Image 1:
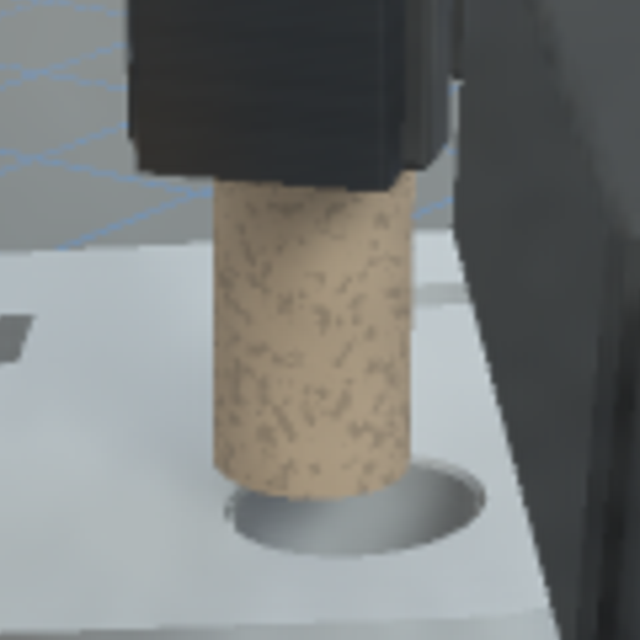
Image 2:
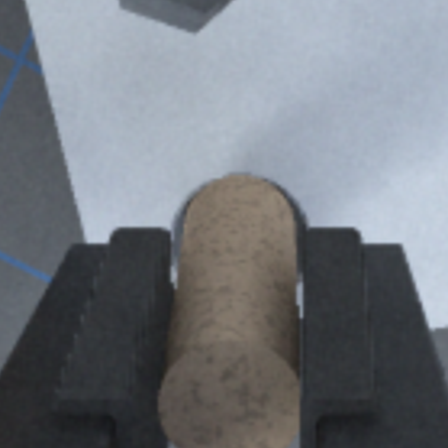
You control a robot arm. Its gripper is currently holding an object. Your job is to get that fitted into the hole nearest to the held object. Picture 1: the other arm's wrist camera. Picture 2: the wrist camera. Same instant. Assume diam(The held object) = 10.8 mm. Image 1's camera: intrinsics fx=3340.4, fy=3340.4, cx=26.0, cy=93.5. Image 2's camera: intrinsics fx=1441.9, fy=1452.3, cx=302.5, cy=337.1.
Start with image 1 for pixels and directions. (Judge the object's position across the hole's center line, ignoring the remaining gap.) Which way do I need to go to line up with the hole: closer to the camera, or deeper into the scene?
Closer to the camera.

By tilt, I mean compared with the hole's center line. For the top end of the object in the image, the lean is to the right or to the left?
right

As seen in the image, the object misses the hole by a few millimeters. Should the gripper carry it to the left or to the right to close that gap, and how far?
To the right, 2.3 mm
